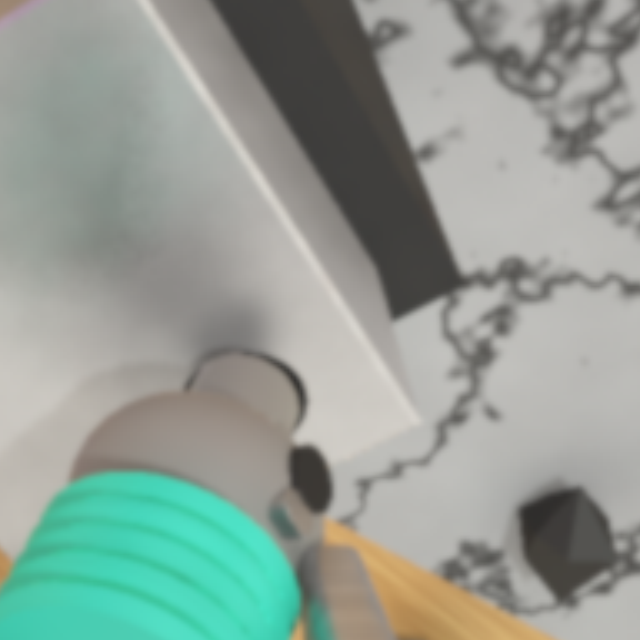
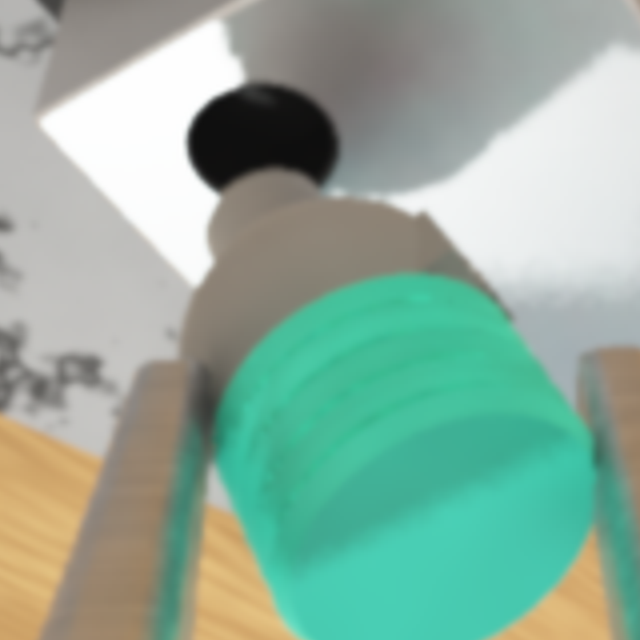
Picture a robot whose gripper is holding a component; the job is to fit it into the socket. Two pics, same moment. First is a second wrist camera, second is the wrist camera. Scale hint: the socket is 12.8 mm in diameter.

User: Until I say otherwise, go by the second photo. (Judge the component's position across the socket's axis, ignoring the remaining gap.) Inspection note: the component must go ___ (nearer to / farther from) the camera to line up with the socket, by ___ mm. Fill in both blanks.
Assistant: Nearer to, 5 mm
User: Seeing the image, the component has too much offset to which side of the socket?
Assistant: The right
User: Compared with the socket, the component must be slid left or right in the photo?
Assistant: Left
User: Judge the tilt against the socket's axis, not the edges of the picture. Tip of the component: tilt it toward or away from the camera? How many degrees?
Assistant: Toward, 6°
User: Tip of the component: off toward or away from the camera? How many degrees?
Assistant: Away, 6°
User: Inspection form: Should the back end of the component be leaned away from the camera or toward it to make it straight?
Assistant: The back end should be leaned 6° away from the camera.
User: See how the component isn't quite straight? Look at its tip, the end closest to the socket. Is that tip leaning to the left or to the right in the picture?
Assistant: Left
